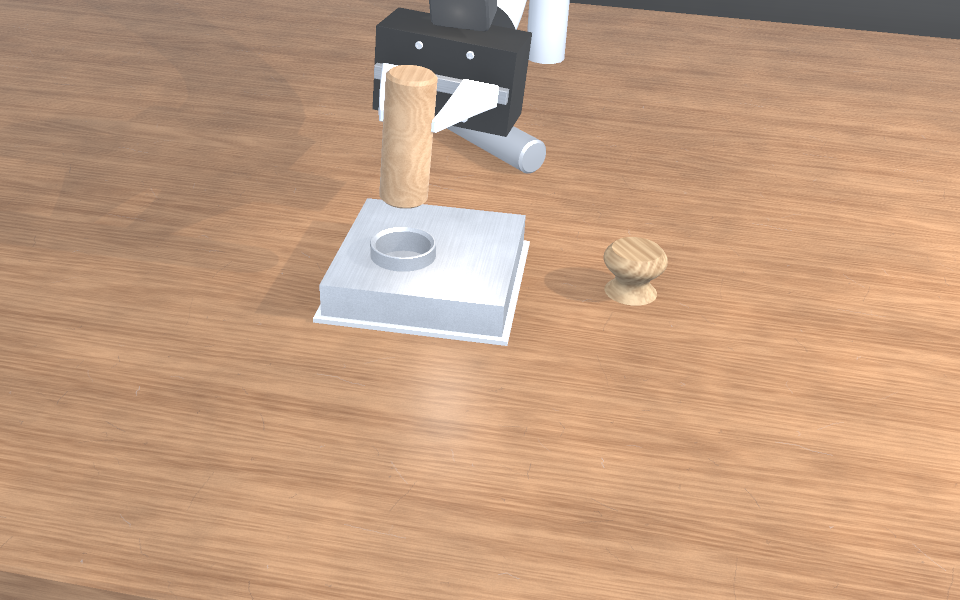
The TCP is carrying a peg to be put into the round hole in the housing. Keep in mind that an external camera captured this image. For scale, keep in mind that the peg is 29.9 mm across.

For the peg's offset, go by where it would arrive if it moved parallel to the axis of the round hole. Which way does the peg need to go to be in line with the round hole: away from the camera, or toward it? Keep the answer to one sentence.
It needs to go toward the camera.

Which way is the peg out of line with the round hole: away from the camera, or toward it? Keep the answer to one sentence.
It is out of line away from the camera.

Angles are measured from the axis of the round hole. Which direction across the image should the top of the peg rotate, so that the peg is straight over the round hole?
Left
